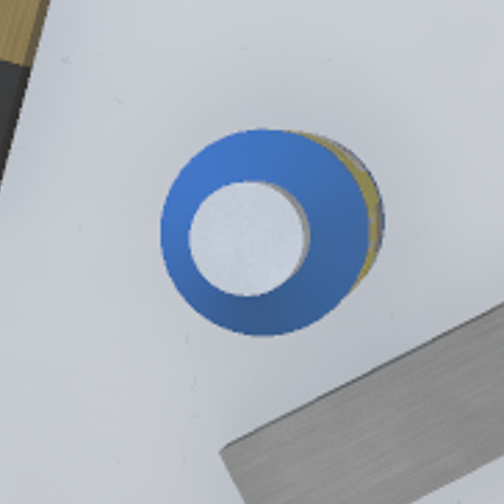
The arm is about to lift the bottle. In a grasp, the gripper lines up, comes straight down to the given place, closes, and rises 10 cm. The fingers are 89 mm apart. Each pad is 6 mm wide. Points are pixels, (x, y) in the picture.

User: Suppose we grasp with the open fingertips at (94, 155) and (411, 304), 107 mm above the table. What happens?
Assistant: It's held firmly, and lifts cleanly.
